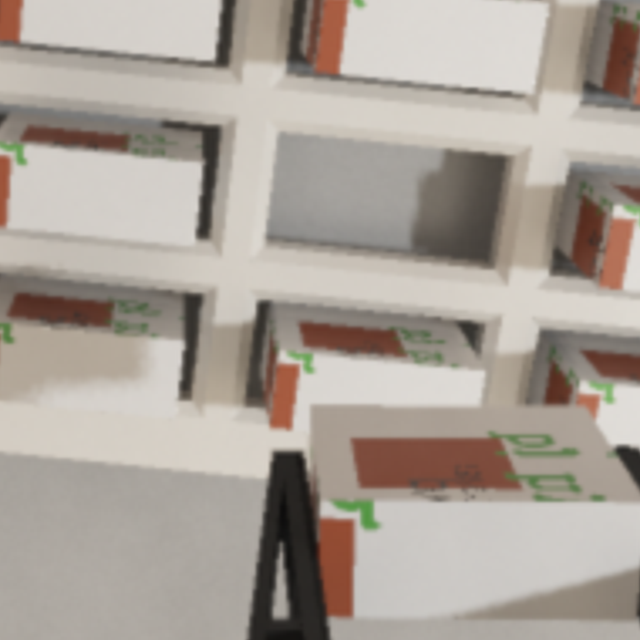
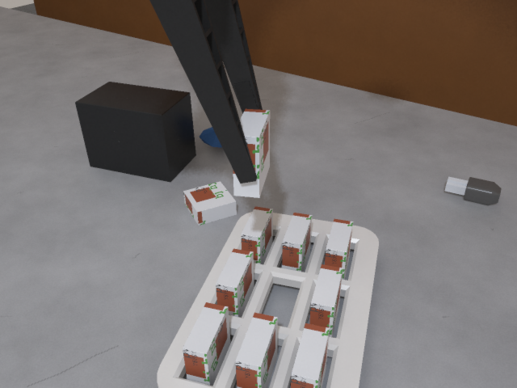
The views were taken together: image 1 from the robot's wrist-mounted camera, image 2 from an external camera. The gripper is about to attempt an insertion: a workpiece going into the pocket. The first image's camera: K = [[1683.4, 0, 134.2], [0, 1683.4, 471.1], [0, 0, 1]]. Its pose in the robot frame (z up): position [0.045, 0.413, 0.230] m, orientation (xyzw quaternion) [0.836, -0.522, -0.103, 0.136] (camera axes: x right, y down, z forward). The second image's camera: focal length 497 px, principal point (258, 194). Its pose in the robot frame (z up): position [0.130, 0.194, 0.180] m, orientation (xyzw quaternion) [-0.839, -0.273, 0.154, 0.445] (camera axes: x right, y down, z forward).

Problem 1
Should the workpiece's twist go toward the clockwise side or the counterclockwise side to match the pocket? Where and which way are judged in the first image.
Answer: clockwise
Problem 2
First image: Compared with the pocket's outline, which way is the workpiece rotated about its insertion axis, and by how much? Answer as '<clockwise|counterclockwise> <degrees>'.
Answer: counterclockwise 6
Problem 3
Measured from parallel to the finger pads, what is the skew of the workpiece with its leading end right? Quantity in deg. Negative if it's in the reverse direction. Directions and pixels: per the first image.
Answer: 3
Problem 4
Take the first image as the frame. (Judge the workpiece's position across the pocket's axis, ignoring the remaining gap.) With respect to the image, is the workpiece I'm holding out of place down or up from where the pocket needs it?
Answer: down
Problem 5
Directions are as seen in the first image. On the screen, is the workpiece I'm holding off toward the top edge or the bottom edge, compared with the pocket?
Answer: bottom
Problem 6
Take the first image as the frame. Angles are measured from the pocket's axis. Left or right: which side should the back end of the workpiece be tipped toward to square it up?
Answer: Right
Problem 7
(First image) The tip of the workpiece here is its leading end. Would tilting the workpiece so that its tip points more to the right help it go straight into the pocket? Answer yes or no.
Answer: no
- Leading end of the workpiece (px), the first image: (444, 456)
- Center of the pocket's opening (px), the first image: (389, 203)
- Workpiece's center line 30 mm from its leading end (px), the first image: (477, 555)
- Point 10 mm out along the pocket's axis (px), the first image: (396, 216)
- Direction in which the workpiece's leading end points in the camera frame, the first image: [0.07, -0.33, 0.94]
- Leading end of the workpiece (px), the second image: (252, 180)
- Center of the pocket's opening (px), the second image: (280, 298)
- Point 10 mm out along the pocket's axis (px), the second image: (280, 285)
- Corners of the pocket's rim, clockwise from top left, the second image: (273, 273), (302, 279), (287, 325), (255, 318)
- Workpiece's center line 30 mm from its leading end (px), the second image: (251, 124)
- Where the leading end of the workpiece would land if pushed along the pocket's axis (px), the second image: (255, 292)
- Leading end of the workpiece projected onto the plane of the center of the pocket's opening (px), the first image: (373, 296)
